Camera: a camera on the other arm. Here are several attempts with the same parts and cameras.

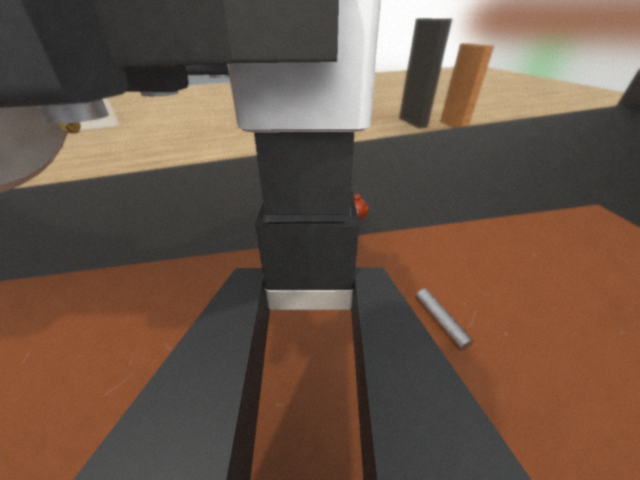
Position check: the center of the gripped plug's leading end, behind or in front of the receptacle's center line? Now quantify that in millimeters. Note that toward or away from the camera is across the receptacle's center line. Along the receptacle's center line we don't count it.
0.0 mm

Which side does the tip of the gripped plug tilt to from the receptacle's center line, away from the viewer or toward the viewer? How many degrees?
0°

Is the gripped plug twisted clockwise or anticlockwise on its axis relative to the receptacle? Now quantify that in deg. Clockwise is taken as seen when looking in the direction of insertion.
0°

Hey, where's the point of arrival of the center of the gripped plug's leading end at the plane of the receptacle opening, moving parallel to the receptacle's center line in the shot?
(308,206)

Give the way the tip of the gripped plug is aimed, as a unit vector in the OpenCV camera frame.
[0.00, 0.82, 0.57]

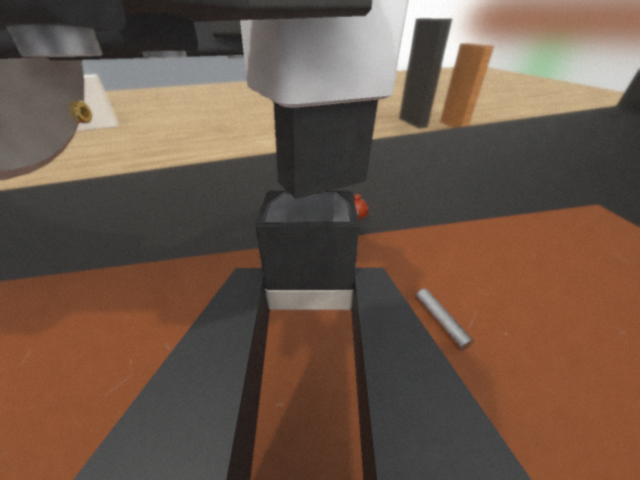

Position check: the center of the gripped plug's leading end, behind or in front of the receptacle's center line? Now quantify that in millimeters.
behind, 2.0 mm

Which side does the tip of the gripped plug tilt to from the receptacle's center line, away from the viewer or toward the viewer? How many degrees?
away, 3°

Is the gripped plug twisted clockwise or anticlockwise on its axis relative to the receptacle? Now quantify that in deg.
anticlockwise, 31°

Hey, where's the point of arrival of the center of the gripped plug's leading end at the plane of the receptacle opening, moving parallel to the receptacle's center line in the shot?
(316,202)

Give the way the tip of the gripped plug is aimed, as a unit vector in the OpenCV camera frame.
[-0.04, 0.79, 0.61]

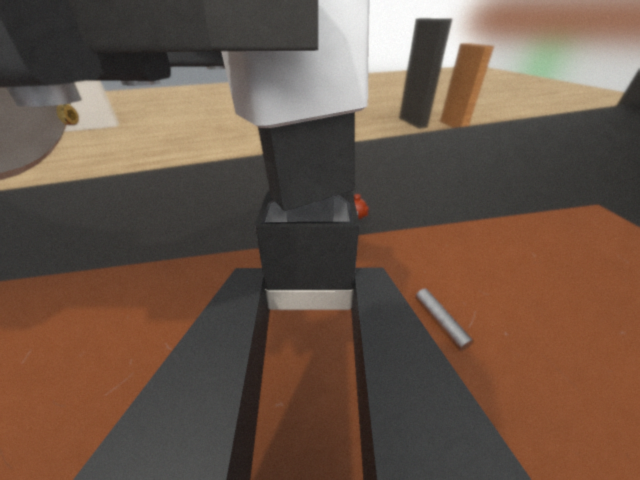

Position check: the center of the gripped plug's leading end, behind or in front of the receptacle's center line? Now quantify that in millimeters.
behind, 3.6 mm

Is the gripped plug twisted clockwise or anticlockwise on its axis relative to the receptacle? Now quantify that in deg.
anticlockwise, 28°

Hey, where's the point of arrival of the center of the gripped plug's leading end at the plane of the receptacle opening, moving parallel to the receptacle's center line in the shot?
(308,199)

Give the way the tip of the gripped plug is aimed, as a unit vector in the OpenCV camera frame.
[0.07, 0.82, 0.57]

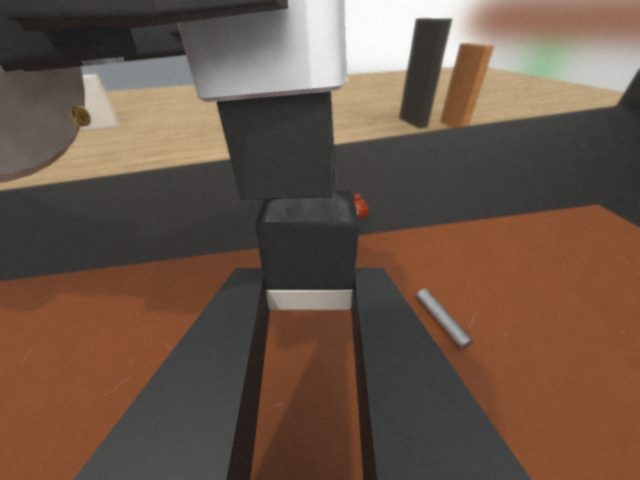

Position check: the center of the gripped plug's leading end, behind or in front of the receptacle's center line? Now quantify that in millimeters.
in front, 3.6 mm

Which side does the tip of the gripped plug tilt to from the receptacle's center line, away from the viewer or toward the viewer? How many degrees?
toward, 4°

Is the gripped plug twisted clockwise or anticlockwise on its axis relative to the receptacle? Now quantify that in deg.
clockwise, 7°

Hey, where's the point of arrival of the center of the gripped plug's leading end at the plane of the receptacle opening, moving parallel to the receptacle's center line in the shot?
(294,215)

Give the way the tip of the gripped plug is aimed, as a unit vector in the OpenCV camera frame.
[0.08, 0.85, 0.51]

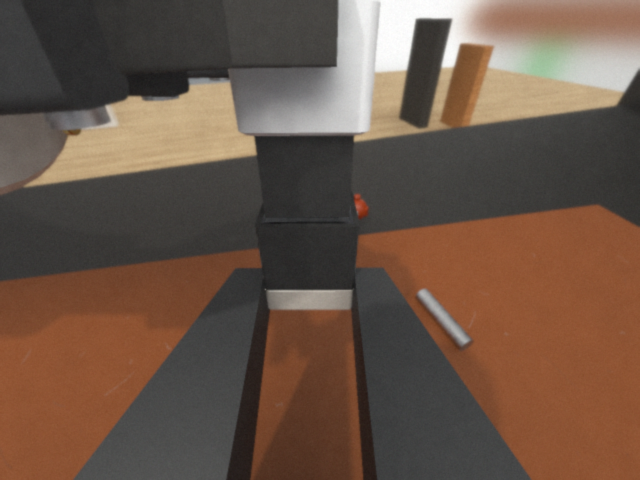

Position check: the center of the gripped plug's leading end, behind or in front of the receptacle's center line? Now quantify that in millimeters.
0.0 mm

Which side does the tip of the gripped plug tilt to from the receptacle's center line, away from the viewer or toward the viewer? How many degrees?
0°

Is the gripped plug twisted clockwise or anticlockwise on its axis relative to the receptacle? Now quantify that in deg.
0°

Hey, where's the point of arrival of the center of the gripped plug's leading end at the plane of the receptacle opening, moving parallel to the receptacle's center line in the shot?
(308,206)

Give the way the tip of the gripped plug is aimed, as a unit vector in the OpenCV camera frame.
[0.01, 0.82, 0.57]
